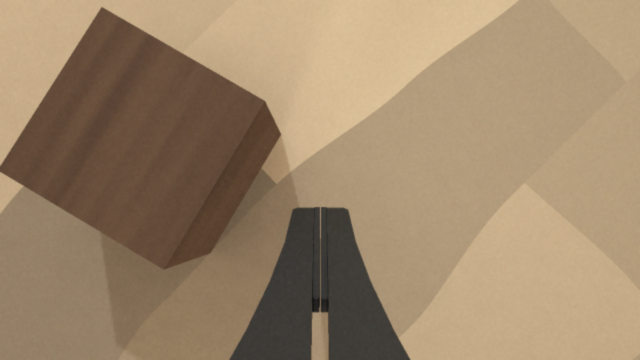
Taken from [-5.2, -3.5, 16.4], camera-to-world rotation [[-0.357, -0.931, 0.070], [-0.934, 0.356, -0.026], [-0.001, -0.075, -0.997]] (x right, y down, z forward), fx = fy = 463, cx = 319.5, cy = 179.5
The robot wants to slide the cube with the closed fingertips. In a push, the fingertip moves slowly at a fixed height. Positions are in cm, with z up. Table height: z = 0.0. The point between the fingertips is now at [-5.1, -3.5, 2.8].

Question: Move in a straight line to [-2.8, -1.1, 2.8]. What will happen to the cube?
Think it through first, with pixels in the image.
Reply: The push goes from [320, 213] to [215, 169].
In the image, it goes mostly left.
The center of mass is at [164, 149]. Projected to the push's height, it's at [160, 147].
The push's line passes through the center of mass.
Pushing left, through the center of mass, slides it with almost no turn.
Answer: It slides along with almost no turn.
